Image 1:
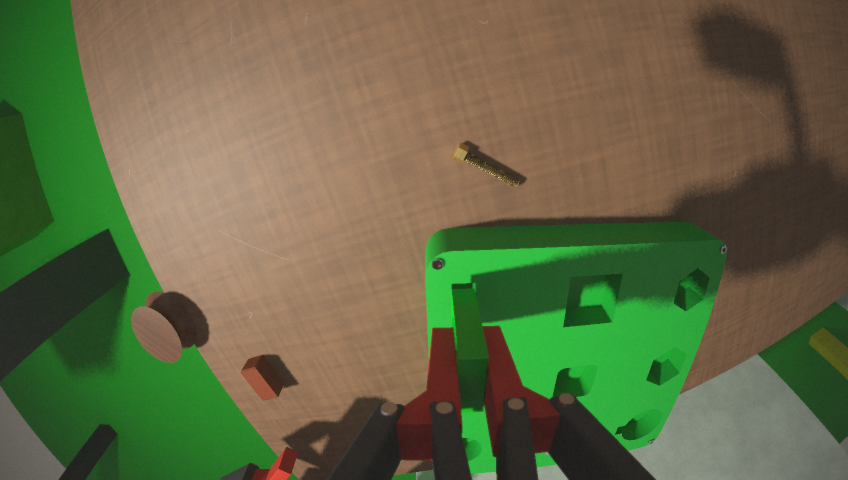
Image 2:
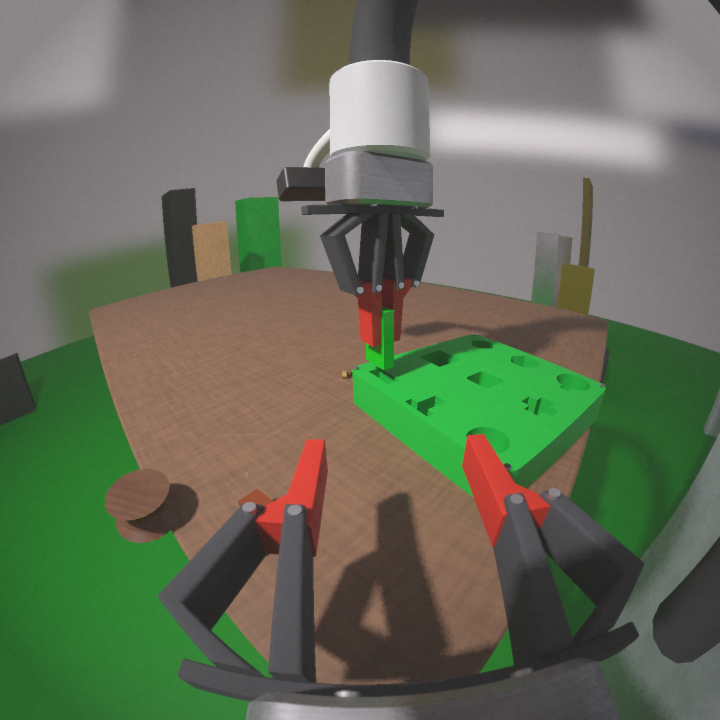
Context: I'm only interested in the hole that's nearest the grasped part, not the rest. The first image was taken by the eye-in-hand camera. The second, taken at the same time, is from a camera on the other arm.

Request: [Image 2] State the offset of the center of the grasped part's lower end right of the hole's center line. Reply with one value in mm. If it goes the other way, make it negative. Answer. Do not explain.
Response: -3
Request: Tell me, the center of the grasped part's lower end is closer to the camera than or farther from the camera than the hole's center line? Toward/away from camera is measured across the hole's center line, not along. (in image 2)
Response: Farther
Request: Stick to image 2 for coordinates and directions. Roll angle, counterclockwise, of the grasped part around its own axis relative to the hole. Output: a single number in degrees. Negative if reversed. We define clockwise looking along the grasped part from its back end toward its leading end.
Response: -1
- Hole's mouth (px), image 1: (463, 309)
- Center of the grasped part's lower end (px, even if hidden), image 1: (462, 314)
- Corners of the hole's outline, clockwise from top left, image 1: (451, 283), (476, 282), (475, 332), (451, 333)
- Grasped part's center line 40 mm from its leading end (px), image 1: (470, 374)
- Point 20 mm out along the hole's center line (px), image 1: (467, 334)
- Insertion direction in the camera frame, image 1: [0.01, -0.35, 0.93]
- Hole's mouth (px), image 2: (383, 375)
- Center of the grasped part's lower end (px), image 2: (379, 363)
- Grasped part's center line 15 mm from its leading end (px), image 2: (379, 346)
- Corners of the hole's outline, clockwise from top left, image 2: (368, 371), (379, 368), (399, 380), (387, 383)
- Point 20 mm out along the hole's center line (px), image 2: (383, 352)
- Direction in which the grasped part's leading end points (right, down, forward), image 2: [0.03, 0.92, 0.39]
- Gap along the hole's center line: 10 mm
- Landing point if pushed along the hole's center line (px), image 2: (379, 374)
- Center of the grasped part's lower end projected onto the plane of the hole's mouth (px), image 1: (460, 302)
